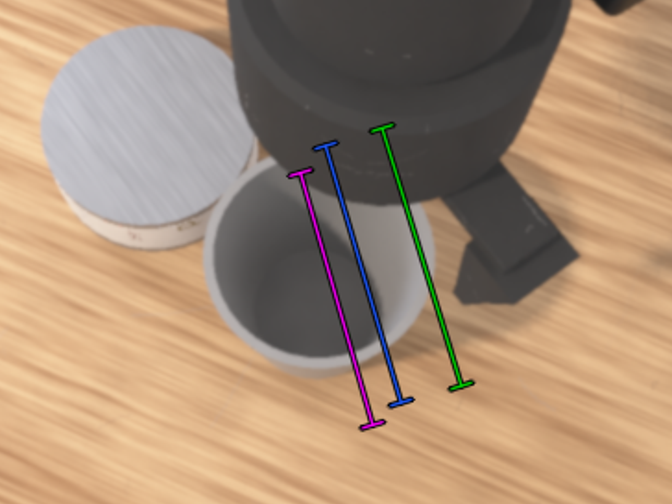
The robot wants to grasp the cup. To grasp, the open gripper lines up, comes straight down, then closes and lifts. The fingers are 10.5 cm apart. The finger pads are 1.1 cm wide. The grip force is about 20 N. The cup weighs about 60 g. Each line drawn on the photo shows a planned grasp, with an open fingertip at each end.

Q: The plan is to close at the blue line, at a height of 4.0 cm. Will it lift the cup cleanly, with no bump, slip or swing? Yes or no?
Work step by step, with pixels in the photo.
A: Open fingertips: [325, 145] and [401, 402]
Way in: clear.
The fingers overlap it by 3.8 cm from their tips.
Width at the pads: 7.6 cm
Once gripped, the pads press on it about 20° from head-on.
Weight: about 60 g
Center of mass: [316, 287], 1.8 cm horizontally from the middle of where it's gripped
The pads can hold that.
Answer: Yes
